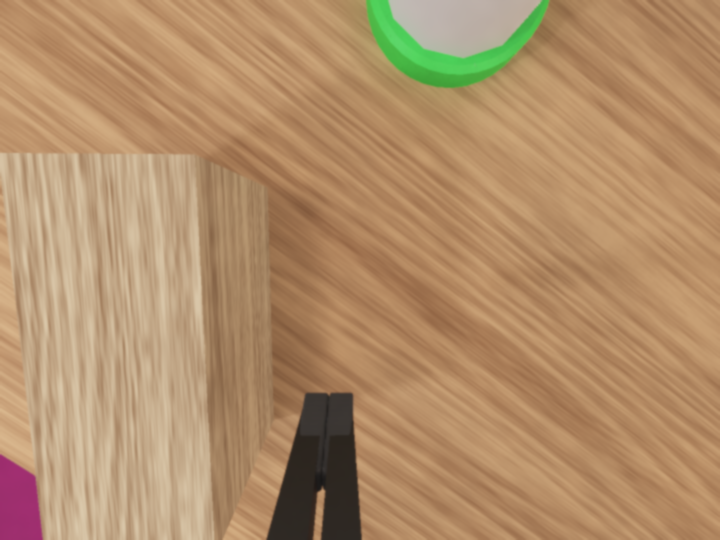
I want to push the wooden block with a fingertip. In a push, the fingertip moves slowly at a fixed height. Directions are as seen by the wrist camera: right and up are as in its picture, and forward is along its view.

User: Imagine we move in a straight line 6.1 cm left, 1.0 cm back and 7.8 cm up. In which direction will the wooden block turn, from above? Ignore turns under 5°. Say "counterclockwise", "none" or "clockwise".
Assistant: counterclockwise

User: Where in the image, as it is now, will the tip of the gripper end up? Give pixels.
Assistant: [148, 185]

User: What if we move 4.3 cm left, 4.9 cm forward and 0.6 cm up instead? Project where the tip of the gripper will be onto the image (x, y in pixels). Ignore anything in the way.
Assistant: [254, 353]

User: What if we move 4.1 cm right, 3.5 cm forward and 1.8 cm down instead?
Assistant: [423, 411]

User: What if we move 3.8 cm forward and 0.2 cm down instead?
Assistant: [336, 375]

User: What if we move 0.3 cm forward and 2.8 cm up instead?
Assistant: [330, 324]

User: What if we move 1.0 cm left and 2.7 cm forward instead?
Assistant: [311, 378]

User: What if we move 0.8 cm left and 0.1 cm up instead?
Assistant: [307, 398]

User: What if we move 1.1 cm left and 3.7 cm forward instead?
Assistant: [313, 371]

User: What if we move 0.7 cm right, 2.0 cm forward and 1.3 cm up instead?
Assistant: [349, 353]
